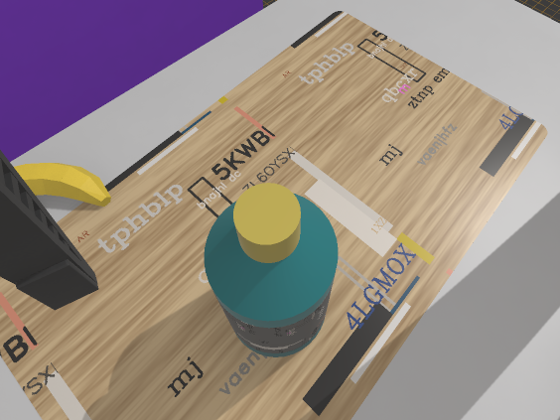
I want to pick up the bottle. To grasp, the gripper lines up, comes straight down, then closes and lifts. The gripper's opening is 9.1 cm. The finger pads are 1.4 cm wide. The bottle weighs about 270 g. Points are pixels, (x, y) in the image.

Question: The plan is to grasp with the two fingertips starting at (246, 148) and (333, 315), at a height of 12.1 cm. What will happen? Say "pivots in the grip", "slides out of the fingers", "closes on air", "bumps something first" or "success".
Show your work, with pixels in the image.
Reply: Way in: clear.
The fingers overlap it by 2.1 cm from their tips.
Width at the pads: 2.7 cm
Once gripped, the pads press on it about 5° from head-on.
Weight: about 270 g
Center of mass: (274, 276), 0.9 cm horizontally from the middle of where it's gripped
The pads can hold that.
Answer: success
